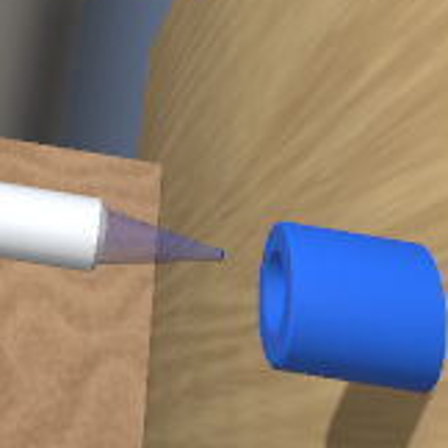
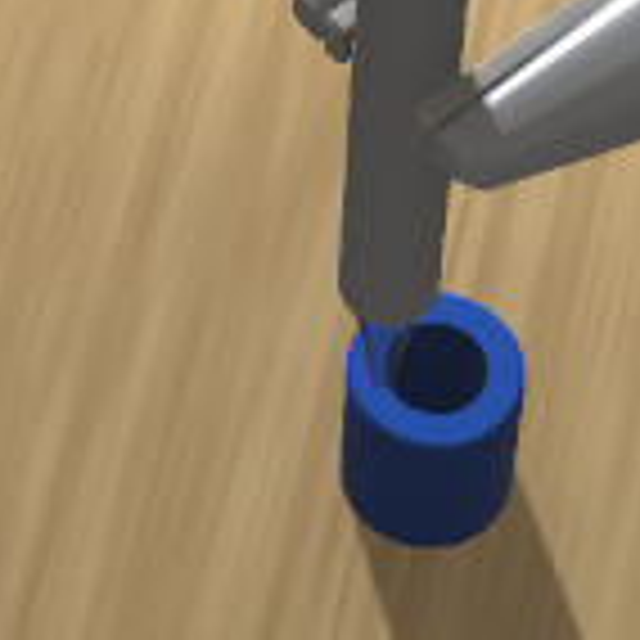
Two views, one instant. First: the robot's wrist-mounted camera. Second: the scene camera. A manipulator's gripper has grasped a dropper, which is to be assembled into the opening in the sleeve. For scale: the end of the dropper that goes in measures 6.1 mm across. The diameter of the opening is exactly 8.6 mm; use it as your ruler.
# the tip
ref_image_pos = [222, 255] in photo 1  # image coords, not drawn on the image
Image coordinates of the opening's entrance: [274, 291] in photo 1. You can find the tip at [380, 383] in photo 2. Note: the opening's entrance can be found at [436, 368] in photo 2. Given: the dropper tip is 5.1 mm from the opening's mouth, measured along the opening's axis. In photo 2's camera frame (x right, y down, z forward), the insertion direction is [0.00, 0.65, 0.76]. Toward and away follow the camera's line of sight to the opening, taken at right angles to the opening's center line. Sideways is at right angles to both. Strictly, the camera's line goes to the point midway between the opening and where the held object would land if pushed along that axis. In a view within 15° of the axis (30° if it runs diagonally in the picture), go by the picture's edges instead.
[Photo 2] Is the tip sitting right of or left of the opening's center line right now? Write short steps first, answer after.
Tip at [380, 383], opening at [436, 368]
Gap along the axis ≈ 5.1 mm
Pushed straight in, it lands at [377, 414]
Its miss has a component of 54.0 px left
Scale that way ≈ 12.13 px/mm
Offset = 54.0 / 12.13 = 4.5 mm
Answer: left
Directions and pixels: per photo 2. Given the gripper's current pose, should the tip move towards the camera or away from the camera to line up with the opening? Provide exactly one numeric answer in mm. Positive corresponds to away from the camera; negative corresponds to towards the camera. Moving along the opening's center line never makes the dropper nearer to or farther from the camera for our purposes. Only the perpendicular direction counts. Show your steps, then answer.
Photo 2: tip at [380, 383], opening at [436, 368]
Photo 1: tip at [222, 255], opening at [274, 291]
Let g be the gap along the axis, d the offset away from photo 2's camera, and s the offset to the right in photo 2
s ≈ -4.5 mm
In photo 2 it looks -1.8 mm out along the axis: 0.49 g + 0.87 d + 0.01 s = -1.8
In photo 1 it looks 6.5 mm out along the axis: 0.96 g - 0.26 d - 0.07 s = 6.5
Solving: g = 5.1 mm, d = -4.9 mm
Answer: 4.9
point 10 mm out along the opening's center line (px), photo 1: [190, 278]
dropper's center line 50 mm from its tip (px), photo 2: [408, 41]
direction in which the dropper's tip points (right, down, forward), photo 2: [0.00, 0.65, 0.76]
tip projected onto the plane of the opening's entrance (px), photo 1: [262, 262]
